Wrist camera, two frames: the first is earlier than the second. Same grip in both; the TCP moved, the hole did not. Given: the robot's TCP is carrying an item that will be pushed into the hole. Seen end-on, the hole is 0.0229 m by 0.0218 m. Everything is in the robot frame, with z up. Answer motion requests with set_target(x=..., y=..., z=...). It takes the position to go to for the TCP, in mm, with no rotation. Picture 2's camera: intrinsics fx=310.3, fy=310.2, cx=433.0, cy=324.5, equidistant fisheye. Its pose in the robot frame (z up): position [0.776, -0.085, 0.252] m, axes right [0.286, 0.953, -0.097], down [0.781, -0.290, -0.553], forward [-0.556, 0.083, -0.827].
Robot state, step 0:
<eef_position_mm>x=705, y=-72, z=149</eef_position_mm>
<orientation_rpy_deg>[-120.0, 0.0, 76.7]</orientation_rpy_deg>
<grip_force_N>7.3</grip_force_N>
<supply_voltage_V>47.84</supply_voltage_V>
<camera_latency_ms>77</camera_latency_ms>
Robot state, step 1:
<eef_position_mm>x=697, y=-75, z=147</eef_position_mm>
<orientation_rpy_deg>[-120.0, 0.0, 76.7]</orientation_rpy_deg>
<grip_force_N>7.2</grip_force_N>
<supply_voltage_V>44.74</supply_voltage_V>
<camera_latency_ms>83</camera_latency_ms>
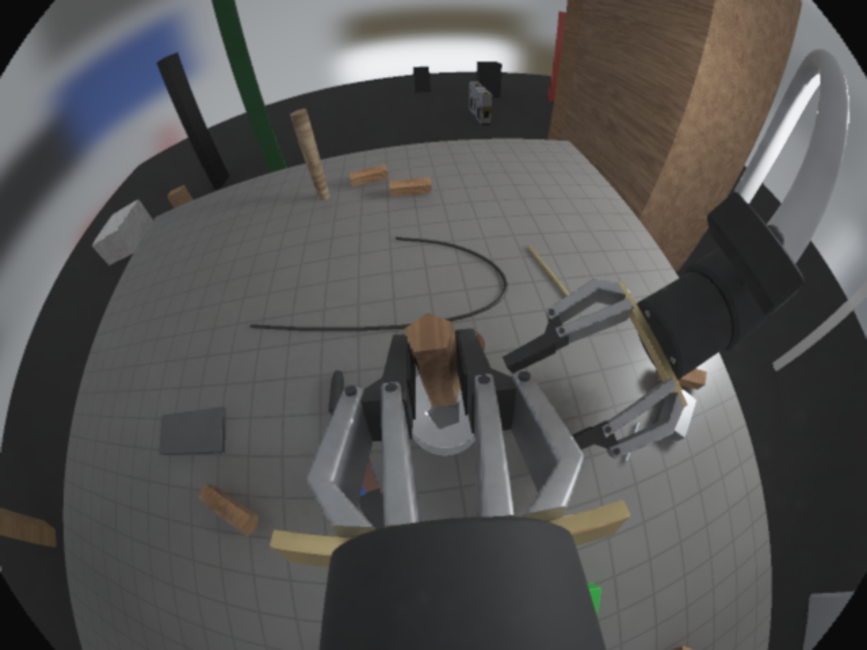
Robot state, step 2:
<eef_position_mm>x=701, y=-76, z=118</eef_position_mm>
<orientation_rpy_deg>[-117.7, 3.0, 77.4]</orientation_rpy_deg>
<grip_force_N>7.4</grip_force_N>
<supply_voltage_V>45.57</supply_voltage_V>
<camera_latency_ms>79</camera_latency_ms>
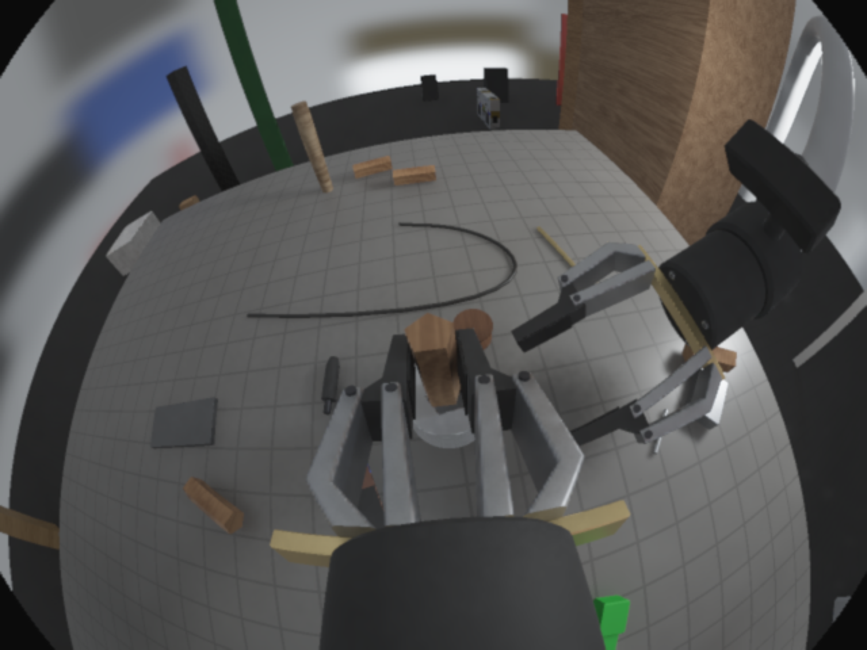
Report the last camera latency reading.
79 ms

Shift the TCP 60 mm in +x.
set_target(x=761, y=-76, z=118)
